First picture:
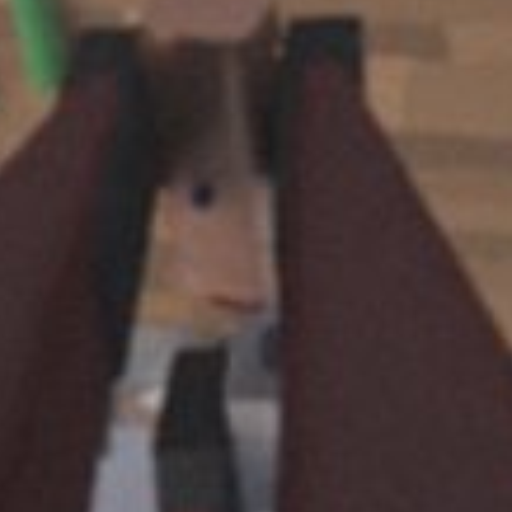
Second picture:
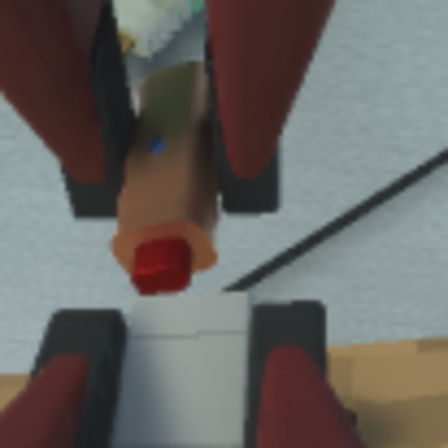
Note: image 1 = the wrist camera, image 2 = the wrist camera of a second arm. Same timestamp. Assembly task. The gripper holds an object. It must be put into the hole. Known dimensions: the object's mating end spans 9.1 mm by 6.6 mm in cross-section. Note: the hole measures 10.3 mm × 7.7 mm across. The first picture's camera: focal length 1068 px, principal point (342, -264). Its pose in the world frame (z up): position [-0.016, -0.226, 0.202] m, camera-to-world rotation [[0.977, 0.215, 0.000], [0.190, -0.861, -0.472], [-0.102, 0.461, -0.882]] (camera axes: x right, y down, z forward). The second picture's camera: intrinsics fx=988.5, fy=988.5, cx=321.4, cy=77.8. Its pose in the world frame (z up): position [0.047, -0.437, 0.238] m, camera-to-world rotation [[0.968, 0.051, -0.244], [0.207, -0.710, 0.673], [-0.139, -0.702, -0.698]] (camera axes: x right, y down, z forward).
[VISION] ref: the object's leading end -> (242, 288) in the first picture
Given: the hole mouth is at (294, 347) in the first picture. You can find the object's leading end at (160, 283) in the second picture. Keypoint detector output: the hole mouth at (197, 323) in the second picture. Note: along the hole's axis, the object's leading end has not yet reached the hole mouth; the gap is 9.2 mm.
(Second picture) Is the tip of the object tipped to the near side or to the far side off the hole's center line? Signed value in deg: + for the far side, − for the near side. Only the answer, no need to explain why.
0

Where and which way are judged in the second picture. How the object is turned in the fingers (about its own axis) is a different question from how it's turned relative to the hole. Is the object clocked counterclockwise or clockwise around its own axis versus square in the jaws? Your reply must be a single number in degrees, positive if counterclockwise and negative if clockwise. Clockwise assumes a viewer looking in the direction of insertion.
-17

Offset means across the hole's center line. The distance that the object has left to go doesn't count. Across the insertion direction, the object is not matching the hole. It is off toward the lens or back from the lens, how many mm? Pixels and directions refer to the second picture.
Back from the lens, 3 mm.

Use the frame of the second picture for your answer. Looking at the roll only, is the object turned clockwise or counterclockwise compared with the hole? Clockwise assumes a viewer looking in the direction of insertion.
clockwise
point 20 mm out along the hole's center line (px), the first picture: (284, 238)
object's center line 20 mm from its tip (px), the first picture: (228, 175)
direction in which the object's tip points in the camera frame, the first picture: [0.05, 0.92, 0.39]
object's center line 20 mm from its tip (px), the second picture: (171, 189)
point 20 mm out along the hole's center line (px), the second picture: (205, 221)
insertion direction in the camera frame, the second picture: [0.03, 0.64, -0.76]
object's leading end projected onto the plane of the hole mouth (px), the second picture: (154, 332)
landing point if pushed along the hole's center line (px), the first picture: (247, 336)
